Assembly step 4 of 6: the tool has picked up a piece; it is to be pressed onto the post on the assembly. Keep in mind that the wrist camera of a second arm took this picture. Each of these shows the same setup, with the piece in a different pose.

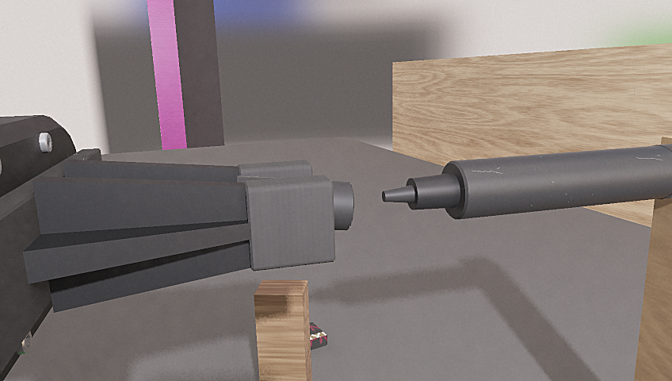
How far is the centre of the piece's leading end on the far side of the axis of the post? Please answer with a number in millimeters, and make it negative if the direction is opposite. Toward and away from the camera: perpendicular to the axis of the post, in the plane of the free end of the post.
0

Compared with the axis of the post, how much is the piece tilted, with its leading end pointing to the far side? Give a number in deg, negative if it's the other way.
0

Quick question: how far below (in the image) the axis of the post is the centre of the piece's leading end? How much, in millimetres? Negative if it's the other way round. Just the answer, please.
2
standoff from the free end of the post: 10 mm

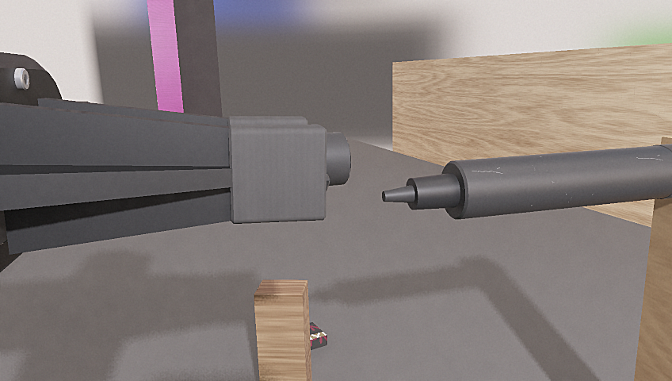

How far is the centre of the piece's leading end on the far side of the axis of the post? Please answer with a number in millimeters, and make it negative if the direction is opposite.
-8

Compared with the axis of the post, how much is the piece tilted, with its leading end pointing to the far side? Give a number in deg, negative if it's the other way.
7

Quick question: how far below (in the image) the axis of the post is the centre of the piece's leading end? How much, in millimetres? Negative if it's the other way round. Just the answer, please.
-10
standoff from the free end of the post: 12 mm

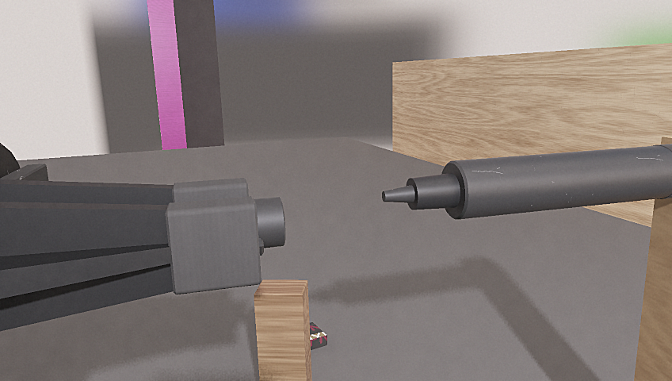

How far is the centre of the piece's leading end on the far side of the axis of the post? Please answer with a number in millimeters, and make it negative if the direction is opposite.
4

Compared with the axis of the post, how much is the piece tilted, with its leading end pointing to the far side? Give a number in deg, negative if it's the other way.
0

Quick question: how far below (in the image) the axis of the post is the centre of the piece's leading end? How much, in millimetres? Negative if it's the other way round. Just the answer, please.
4
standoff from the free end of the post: 27 mm

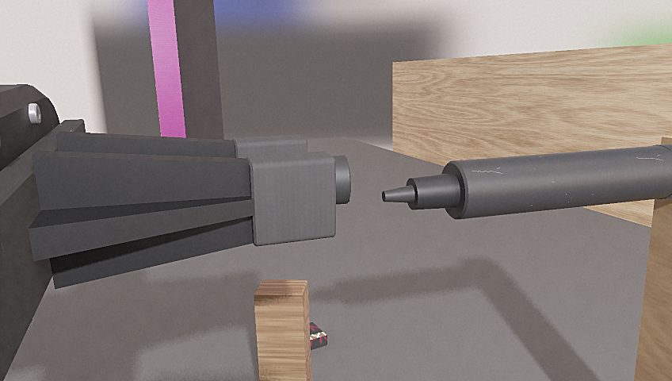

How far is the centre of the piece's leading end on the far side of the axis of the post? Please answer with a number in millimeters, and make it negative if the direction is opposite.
0

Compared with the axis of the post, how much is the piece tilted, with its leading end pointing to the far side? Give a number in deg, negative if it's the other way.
-5

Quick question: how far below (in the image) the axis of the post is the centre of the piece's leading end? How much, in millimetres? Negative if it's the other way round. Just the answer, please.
-5
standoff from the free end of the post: 10 mm

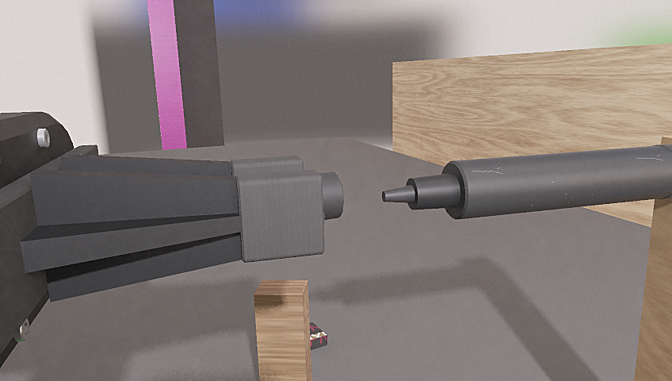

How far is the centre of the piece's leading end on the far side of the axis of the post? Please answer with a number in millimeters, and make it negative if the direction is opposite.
6

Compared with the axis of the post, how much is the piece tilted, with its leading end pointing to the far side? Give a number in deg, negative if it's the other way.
6

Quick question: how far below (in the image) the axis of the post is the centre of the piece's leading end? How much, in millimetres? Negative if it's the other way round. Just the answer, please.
-2
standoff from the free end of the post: 11 mm

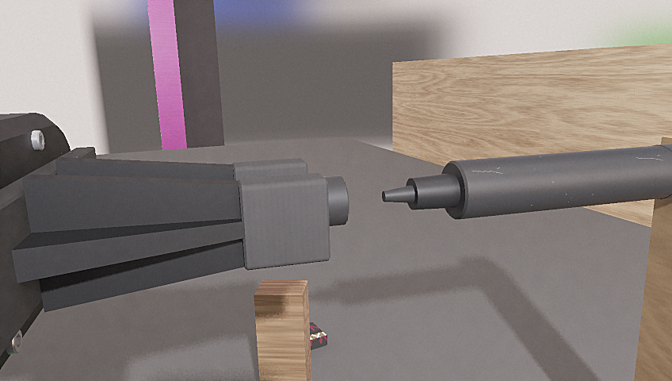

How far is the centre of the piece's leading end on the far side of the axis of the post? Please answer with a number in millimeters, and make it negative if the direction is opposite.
0

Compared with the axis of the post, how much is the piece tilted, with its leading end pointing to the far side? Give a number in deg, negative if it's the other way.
0

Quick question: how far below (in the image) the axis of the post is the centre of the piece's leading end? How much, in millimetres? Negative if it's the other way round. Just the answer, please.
0
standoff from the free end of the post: 11 mm

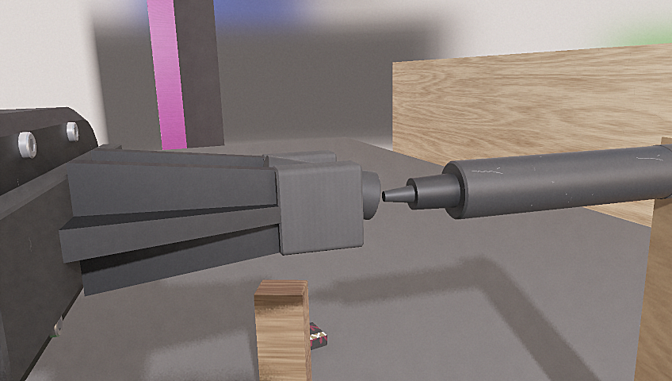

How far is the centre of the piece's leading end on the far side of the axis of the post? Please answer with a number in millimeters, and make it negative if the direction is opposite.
0

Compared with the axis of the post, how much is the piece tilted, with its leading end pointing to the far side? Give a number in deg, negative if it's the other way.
3

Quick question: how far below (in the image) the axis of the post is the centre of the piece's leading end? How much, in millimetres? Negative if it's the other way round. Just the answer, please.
0
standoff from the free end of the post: 3 mm

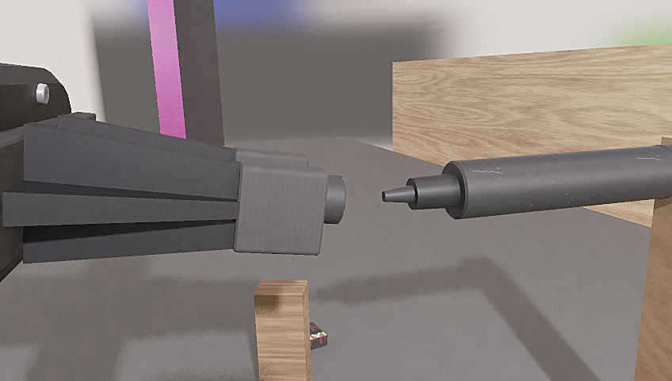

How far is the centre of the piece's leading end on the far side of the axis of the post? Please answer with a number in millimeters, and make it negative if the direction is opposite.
0

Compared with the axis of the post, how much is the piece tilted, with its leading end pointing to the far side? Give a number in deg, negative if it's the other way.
2

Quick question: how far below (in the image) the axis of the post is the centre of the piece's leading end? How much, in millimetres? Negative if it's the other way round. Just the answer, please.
0
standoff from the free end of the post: 12 mm
